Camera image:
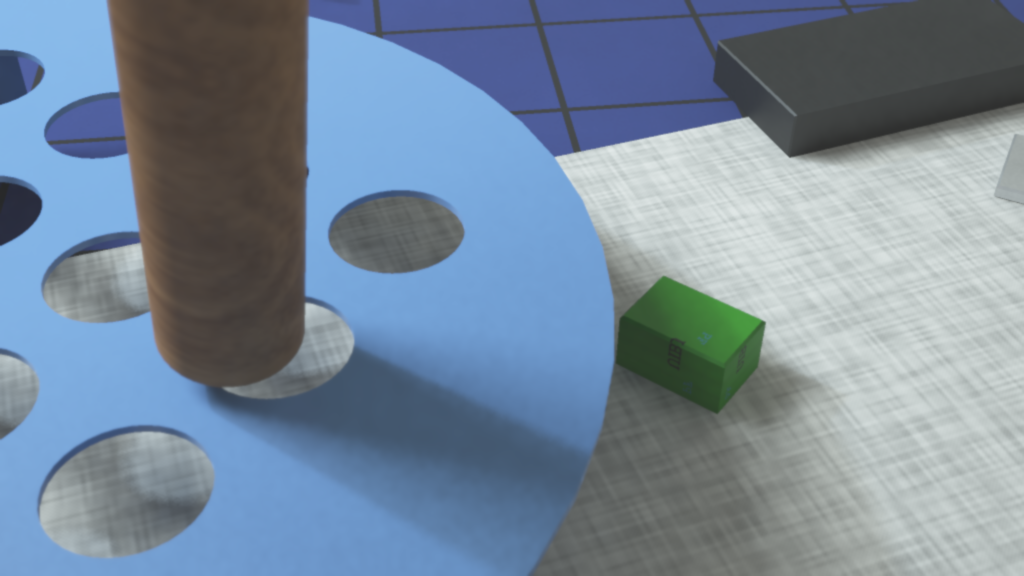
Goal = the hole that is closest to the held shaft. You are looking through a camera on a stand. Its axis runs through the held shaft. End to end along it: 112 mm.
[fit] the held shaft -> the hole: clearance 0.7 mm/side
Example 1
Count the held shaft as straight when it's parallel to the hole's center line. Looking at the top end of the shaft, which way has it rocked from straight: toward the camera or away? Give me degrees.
Toward the camera, 11°
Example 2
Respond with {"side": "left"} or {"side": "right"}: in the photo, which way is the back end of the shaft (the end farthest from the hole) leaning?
{"side": "right"}
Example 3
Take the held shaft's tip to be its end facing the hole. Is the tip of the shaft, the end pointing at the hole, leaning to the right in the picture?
No
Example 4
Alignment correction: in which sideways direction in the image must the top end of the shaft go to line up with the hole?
Left
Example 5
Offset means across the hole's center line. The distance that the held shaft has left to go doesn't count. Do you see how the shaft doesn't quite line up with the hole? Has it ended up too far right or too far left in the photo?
It's ended up too far left.
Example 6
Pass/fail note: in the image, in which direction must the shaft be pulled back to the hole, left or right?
Right
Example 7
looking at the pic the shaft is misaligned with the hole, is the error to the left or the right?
to the left
